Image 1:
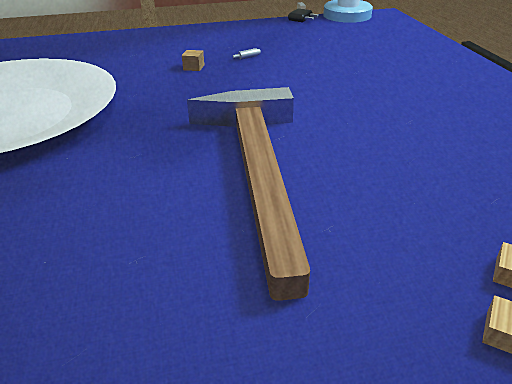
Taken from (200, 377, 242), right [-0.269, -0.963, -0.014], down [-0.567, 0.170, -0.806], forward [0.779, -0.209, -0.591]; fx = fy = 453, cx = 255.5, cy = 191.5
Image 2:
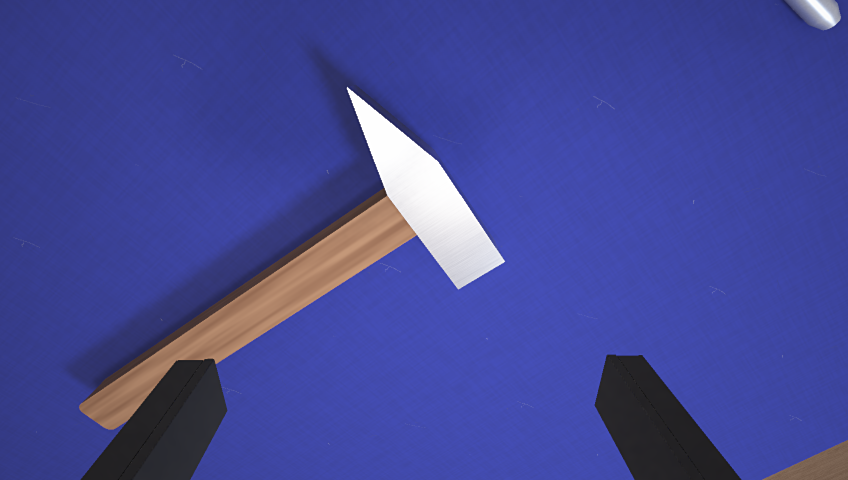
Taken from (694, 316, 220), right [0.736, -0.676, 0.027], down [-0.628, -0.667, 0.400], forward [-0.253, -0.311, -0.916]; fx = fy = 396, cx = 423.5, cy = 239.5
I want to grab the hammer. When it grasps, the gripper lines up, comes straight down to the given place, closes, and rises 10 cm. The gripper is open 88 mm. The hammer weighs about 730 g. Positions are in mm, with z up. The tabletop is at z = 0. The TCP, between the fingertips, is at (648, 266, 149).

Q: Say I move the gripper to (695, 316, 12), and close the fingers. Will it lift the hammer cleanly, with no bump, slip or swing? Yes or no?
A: No

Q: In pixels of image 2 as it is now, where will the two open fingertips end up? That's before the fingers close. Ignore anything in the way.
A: (321, 64) and (504, 66)

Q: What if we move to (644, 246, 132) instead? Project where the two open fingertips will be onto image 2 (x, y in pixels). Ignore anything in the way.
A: (298, 388) and (601, 384)

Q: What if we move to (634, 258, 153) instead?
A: (206, 448) and (575, 441)
